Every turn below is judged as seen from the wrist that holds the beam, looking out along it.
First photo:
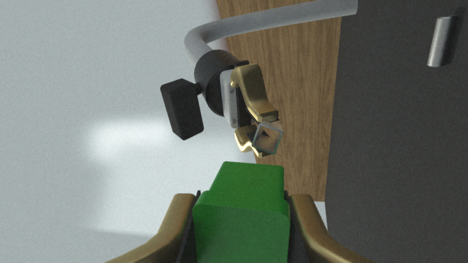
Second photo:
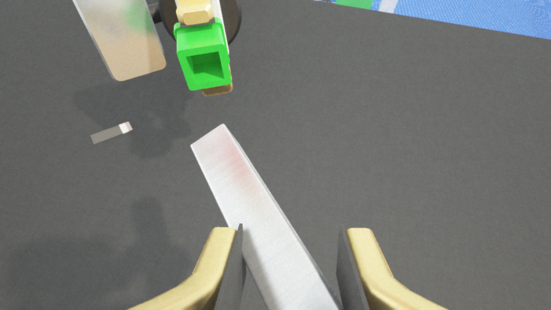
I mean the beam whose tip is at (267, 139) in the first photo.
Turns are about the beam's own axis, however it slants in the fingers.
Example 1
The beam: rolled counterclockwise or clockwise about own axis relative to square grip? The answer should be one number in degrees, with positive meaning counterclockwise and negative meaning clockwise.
+17
